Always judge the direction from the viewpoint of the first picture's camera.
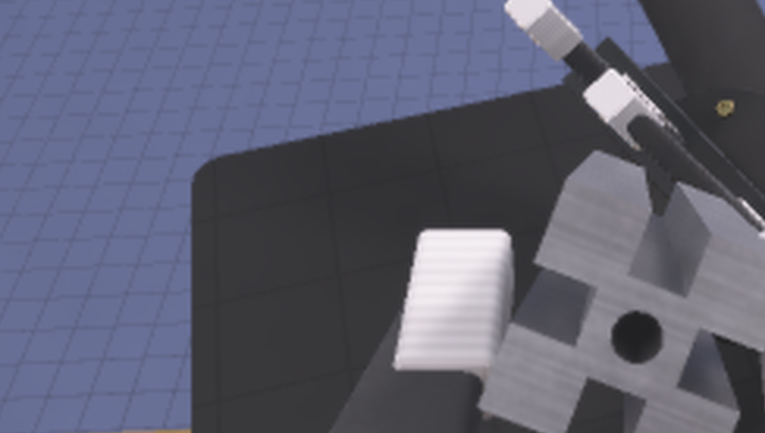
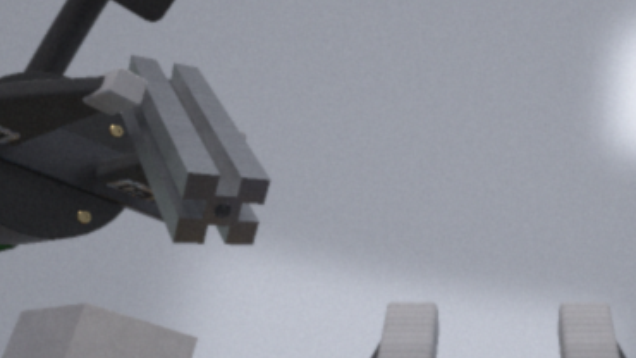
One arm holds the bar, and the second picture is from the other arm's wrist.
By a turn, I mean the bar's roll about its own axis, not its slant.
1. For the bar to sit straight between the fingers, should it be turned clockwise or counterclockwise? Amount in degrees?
counterclockwise, 21°
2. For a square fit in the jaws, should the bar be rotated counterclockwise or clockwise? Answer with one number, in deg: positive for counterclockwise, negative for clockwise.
+21
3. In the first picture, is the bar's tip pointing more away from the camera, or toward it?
away
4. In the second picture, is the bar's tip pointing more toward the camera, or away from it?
toward
